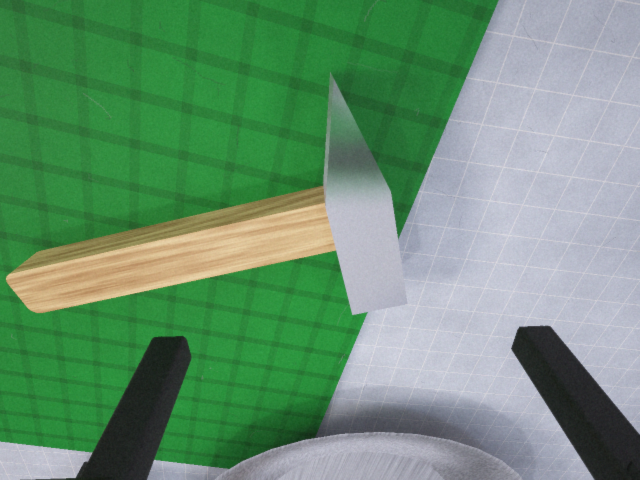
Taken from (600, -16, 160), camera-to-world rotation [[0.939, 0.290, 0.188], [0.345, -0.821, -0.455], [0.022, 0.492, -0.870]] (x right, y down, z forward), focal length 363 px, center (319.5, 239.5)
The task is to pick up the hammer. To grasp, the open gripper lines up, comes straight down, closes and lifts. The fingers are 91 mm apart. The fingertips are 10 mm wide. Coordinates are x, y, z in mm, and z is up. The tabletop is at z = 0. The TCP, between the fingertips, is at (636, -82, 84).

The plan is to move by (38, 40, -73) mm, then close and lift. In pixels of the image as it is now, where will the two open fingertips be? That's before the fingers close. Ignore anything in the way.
(347, 174) and (557, 169)

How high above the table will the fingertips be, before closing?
11 mm

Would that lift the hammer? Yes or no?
No

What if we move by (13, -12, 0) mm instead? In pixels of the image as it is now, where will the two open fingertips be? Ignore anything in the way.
(227, 380) and (524, 371)

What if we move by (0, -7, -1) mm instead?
(187, 359) and (495, 350)
